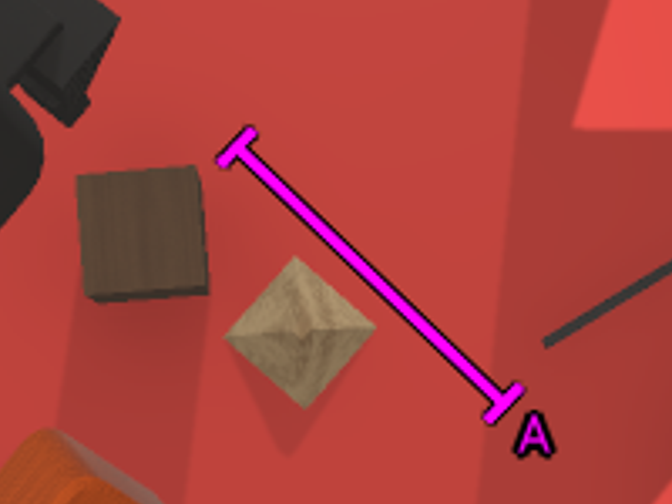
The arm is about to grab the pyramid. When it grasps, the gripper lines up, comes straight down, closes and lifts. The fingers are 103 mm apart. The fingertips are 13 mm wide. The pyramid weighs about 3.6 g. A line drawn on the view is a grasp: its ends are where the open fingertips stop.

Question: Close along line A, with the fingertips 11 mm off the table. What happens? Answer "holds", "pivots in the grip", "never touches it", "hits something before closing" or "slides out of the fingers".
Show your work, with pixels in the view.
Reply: Open fingertips: [237, 147] and [503, 403]
Way in: clear.
Between the pads: nothing. They close 12 mm to the side of it.
Answer: never touches it
